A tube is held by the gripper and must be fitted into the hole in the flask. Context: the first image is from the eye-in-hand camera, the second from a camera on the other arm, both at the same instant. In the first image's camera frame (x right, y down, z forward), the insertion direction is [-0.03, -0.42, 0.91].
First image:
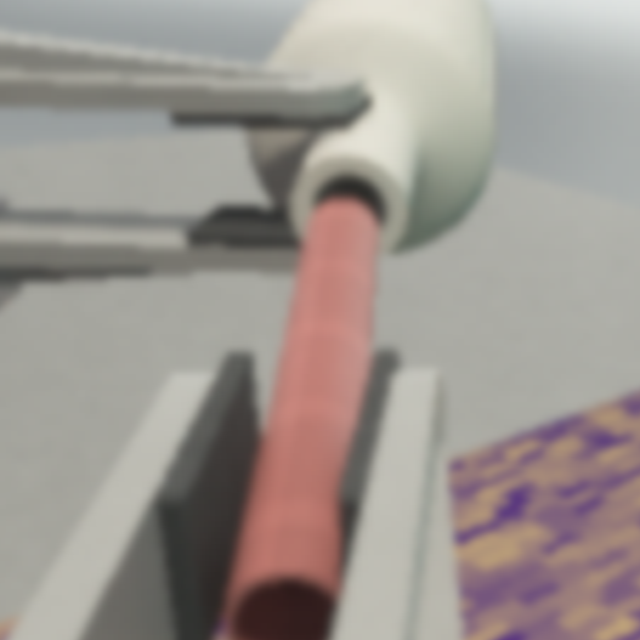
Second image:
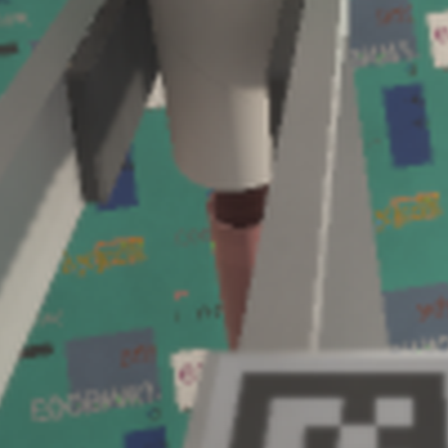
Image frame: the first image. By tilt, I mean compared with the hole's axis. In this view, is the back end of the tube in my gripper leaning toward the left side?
No
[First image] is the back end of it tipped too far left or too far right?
right
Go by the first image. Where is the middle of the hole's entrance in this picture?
(349,210)
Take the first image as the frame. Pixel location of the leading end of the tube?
(342,234)
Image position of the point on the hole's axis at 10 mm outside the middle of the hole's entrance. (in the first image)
(342,233)
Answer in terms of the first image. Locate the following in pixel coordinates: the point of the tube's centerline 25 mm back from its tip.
(333,302)
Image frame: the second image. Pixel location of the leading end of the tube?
(243,202)
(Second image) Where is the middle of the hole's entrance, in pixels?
(238,144)
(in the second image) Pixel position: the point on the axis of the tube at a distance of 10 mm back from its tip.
(250,252)
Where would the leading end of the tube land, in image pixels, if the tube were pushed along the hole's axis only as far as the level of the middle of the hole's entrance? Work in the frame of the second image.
(237,144)
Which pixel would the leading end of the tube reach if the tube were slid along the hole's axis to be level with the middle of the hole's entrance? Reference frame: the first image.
(349,211)
